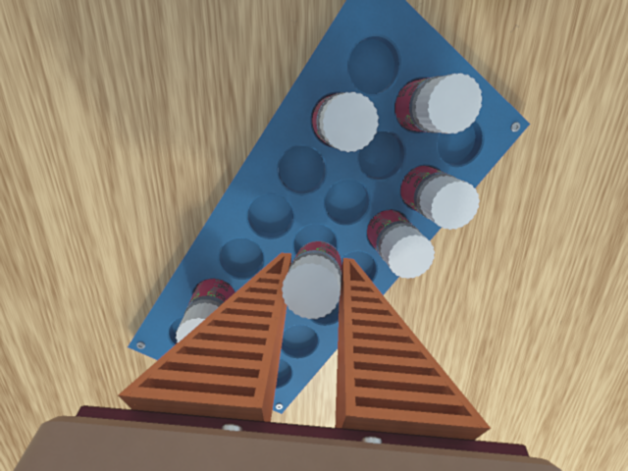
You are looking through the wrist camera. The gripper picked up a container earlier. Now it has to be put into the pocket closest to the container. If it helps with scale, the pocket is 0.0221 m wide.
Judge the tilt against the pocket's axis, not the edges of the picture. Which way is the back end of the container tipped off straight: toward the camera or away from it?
The back end is tipped toward the camera.
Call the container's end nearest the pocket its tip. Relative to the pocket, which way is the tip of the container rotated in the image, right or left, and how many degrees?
Right, 7 degrees
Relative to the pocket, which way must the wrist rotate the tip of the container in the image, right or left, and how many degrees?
Left, 7 degrees
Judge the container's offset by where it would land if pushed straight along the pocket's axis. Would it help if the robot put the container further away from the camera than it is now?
No
